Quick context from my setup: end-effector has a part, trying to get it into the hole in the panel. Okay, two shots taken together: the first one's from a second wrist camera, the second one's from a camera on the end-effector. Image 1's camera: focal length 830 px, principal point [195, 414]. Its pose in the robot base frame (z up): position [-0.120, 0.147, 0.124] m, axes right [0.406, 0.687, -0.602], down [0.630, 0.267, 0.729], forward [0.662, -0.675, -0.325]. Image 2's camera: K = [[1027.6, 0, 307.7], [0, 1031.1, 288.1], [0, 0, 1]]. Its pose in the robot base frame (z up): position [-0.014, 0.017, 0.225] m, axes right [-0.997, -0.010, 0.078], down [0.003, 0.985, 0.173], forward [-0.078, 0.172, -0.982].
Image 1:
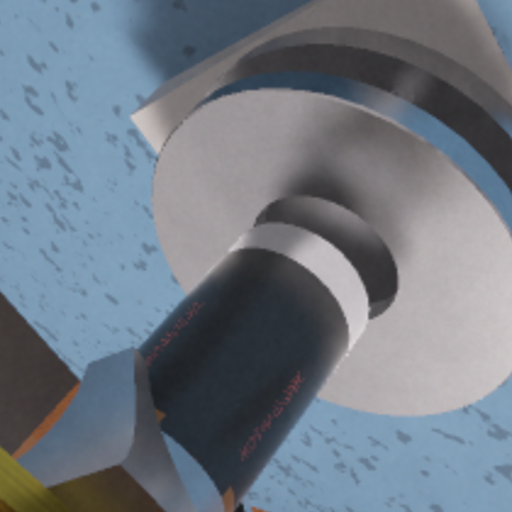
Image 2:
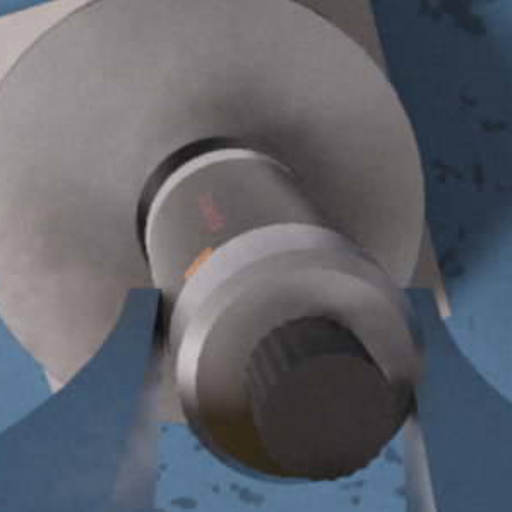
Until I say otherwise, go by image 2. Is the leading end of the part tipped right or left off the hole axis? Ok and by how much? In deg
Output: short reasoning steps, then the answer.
Leading end at [231, 232]
50 mm back along its center line: [279, 324]
If it were straight, that would be at [250, 328]
The difference has a component of 29.3 px right
At about 7.19 px/mm, that's 29.3 / 7.19 = 4.1 mm
Its rear end leans asin(4.1 / 50) = 5° that way, so its leading end points left
Final answer: 5° left
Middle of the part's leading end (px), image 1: [302, 283]
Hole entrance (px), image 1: [322, 262]
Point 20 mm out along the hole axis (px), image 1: [278, 327]
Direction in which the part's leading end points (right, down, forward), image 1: [0.55, -0.67, 0.50]
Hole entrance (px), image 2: [224, 223]
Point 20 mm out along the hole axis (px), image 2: [229, 253]
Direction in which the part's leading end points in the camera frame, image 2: [-0.20, -0.31, 0.93]
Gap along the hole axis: 7.8 mm
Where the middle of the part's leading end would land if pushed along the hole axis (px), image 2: [229, 221]
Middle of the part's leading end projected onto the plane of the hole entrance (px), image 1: [319, 259]
